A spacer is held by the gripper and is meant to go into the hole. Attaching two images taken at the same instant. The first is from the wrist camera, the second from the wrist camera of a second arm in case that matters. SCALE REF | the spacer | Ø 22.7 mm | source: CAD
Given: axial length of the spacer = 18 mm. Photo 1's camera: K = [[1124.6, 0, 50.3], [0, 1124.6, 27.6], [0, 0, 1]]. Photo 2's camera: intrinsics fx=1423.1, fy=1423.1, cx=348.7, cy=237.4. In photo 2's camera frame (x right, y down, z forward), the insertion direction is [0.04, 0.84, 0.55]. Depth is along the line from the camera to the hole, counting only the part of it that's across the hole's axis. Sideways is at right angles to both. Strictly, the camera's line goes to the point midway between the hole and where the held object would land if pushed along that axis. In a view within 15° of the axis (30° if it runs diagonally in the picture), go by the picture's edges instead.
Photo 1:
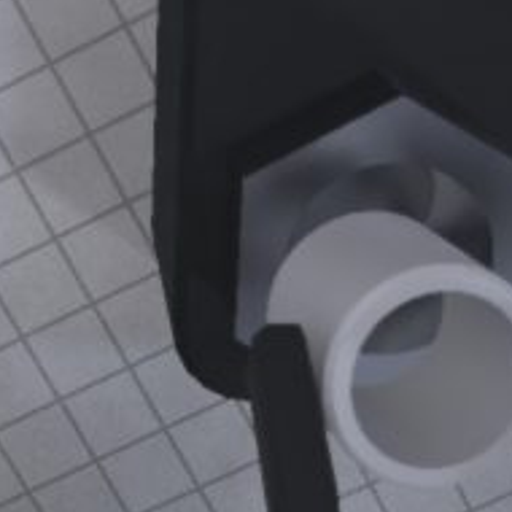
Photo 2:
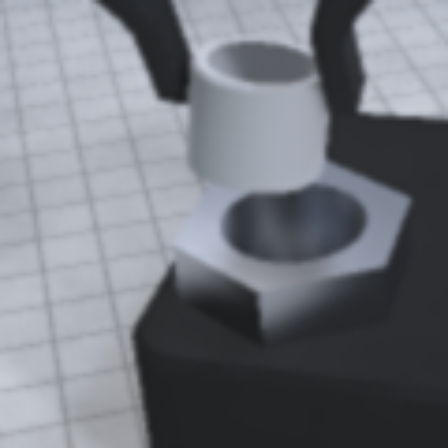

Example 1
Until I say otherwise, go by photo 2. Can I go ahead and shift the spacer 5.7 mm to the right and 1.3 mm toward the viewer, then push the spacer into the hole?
No. Tilt the spacer's rear end 9° to the left and 4° toward the viewer, pivoting on its leading end. Then make that move, and push it straight in.
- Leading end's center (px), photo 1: [366, 310]
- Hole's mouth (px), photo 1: [389, 261]
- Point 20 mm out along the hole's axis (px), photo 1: [445, 346]
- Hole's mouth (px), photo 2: [293, 221]
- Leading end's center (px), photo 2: [254, 161]
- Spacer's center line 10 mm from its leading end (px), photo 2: [259, 106]
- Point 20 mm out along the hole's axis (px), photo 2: [285, 117]
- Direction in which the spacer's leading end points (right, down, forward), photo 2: [-0.10, 0.87, 0.48]
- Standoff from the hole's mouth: 11.5 mm
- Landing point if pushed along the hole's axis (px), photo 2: [260, 219]
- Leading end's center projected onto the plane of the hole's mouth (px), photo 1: [340, 264]
